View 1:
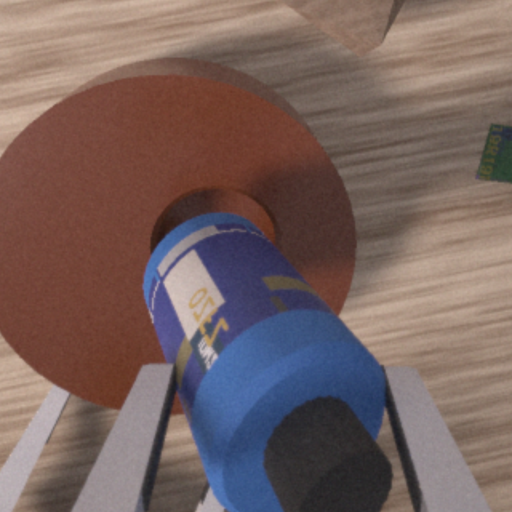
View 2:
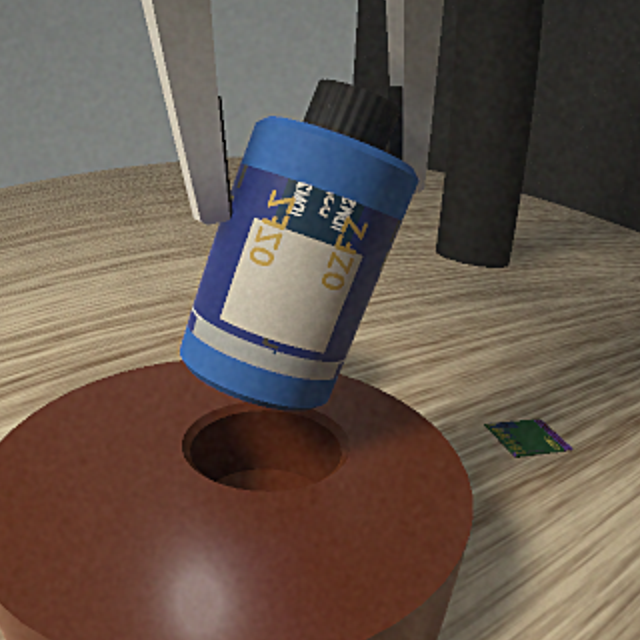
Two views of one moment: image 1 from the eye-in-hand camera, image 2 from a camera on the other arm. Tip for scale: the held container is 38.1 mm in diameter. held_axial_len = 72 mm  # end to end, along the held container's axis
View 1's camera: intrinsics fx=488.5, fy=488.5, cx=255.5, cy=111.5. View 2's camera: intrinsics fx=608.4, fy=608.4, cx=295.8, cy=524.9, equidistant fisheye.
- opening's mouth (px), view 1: [216, 246]
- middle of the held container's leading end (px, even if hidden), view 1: [207, 269]
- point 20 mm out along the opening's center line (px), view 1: [216, 282]
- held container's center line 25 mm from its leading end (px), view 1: [239, 322]
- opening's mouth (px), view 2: [266, 441]
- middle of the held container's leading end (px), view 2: [252, 378]
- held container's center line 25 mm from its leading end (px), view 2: [287, 282]
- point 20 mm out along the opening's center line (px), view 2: [267, 370]
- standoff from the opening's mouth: 17 mm
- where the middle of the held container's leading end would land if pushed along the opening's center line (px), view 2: [252, 438]
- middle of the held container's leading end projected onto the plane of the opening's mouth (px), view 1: [208, 240]
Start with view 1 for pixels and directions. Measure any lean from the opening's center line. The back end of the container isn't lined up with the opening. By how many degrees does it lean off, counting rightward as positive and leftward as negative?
+19.1°
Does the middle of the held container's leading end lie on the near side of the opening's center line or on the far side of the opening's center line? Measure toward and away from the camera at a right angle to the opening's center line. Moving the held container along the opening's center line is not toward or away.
near side
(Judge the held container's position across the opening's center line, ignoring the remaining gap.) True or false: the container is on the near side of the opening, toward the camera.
True
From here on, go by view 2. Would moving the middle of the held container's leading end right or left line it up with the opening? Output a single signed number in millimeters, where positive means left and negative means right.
-3
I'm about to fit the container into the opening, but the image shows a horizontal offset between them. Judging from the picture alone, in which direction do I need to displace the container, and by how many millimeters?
Right, 3 mm.
